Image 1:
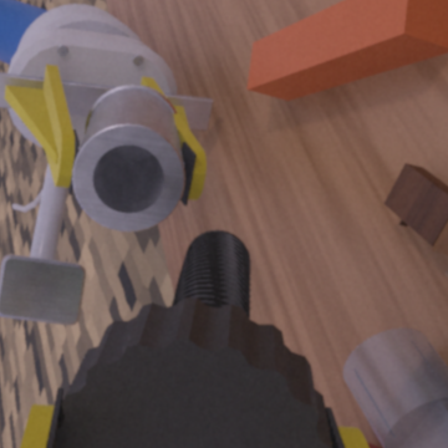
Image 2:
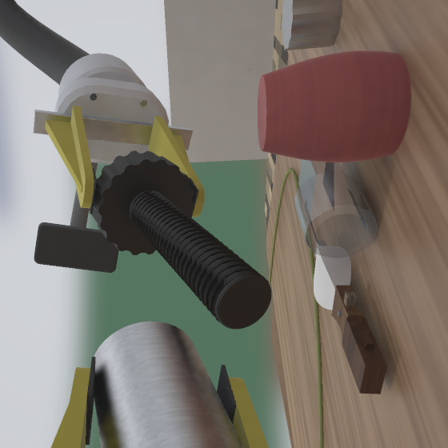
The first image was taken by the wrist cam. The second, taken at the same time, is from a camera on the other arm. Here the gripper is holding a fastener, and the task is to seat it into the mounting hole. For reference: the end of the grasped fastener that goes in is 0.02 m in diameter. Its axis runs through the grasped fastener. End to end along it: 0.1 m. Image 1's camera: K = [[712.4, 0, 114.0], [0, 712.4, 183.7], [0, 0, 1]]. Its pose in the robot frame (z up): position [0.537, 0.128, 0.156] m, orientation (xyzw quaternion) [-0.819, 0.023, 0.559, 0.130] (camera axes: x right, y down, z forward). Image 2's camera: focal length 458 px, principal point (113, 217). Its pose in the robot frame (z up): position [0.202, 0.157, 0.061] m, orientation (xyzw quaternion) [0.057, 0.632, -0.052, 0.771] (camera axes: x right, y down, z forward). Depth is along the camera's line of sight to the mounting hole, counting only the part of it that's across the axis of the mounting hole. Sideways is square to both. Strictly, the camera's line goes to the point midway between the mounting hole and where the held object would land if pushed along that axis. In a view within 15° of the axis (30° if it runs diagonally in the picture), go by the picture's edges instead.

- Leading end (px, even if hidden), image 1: (217, 259)
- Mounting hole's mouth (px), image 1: (128, 179)
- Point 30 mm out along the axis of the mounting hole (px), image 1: (125, 213)
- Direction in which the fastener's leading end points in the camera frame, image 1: [0.19, -0.25, 0.95]
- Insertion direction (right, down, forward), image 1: [0.05, -0.30, 0.95]
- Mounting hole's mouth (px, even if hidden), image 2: (144, 365)
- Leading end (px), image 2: (245, 303)
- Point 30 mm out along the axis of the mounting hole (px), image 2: (127, 310)
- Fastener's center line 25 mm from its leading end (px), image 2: (206, 266)
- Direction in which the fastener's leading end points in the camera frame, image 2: [0.29, 0.36, -0.89]
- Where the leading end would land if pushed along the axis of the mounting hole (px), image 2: (247, 306)
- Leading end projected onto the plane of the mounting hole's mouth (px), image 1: (217, 257)
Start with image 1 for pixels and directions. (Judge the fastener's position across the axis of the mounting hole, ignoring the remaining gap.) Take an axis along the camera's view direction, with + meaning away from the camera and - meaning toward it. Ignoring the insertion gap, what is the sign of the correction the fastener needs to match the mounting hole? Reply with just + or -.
-
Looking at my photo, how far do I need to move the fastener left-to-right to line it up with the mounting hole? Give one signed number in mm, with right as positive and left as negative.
-24 mm
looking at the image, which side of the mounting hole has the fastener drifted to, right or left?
right
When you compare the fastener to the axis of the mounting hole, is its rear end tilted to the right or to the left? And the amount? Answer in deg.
8° left
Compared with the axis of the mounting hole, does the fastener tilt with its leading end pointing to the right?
Yes
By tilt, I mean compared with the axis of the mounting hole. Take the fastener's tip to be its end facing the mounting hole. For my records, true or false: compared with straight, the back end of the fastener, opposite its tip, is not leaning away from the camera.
True
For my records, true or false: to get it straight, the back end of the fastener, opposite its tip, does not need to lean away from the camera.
False
